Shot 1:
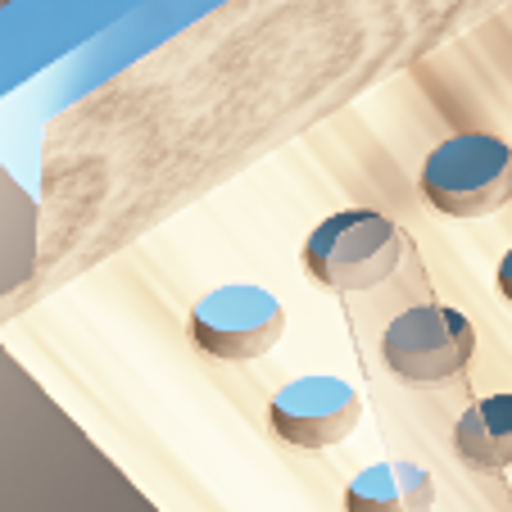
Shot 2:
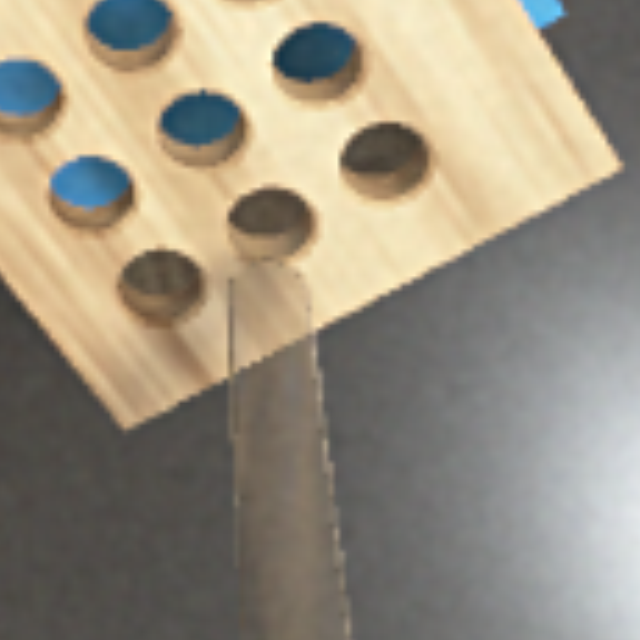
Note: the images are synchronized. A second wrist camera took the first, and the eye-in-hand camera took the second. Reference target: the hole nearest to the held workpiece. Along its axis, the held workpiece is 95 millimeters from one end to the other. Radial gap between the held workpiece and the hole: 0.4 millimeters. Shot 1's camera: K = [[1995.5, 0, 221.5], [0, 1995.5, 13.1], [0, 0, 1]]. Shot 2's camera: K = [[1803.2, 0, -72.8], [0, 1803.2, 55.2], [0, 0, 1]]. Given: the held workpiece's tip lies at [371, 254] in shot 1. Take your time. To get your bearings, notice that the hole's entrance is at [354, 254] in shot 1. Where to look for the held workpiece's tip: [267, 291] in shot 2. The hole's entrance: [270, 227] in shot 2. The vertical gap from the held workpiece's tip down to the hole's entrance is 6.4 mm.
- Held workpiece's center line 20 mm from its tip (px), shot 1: [415, 380]
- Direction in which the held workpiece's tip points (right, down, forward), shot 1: [-0.12, -0.44, 0.89]
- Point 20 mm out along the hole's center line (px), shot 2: [294, 332]
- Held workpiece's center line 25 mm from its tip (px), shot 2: [279, 435]
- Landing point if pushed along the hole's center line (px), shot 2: [260, 259]
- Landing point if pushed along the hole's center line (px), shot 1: [363, 219]
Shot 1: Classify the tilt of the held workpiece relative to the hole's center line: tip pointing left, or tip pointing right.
Left
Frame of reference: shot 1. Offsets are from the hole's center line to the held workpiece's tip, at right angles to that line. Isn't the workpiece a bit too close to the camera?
Yes
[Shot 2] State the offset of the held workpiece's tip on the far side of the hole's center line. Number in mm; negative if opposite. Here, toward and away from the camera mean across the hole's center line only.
+3.7
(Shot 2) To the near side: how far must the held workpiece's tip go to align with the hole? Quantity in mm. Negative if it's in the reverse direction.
+3.7
